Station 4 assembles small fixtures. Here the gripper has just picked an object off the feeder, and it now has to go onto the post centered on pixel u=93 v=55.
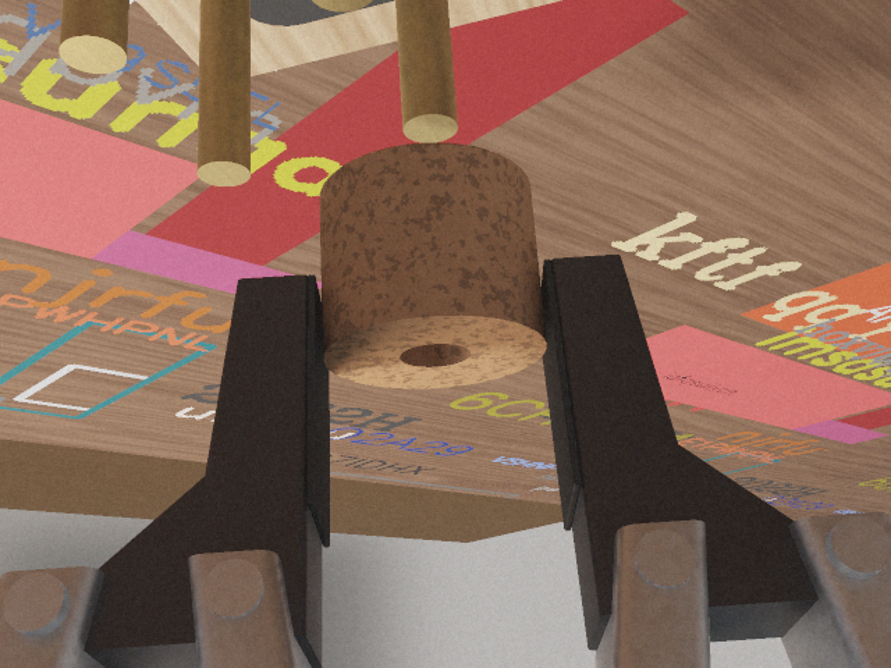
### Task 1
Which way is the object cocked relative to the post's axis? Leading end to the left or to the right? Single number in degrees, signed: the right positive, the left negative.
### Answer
0
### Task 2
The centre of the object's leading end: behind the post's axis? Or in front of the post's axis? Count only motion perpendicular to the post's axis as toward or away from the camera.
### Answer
Behind
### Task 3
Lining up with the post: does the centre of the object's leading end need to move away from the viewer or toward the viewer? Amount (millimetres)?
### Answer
Toward, 3 mm
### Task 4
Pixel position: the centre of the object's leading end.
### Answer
(425, 195)
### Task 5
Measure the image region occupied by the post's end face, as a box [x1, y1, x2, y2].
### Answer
[58, 35, 126, 73]
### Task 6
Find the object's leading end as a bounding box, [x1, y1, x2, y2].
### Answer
[319, 140, 529, 240]
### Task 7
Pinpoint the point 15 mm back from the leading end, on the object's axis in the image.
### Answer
(433, 332)
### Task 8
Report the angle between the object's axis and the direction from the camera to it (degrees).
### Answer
62°
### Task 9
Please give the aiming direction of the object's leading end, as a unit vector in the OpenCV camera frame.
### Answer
[-0.06, -0.94, 0.34]
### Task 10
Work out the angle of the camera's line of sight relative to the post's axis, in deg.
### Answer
56°
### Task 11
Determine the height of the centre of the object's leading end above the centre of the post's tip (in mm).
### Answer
13 mm
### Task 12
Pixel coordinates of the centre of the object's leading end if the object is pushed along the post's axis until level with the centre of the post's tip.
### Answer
(417, 83)
